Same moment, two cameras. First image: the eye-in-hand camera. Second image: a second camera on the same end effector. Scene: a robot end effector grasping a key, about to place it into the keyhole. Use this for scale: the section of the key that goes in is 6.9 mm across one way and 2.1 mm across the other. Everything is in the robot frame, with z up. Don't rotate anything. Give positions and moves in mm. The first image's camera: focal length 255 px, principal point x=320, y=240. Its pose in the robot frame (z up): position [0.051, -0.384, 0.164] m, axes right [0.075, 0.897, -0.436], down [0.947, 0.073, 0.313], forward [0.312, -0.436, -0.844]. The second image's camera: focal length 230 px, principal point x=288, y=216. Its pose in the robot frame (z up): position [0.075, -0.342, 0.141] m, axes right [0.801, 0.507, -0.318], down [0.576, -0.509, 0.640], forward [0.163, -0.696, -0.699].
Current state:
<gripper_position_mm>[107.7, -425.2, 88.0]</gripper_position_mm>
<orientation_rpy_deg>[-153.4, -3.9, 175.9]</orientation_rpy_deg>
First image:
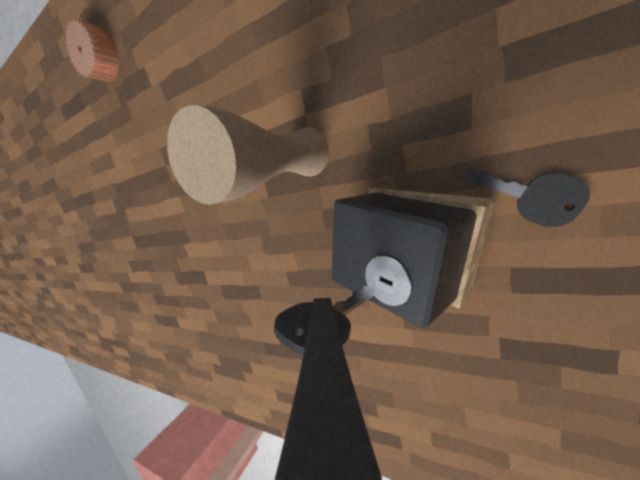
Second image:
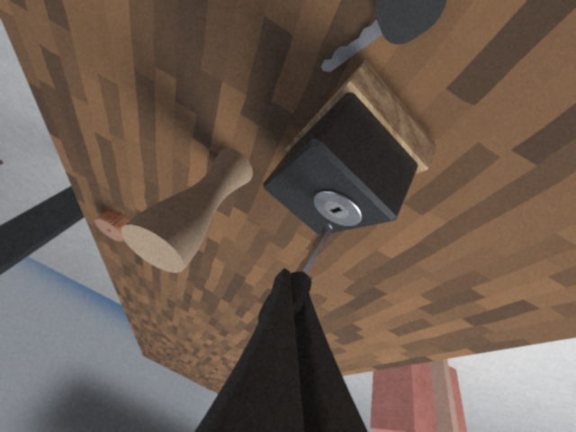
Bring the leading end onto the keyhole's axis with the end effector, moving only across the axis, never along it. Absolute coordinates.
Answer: [105.9, -422.6, 88.9]
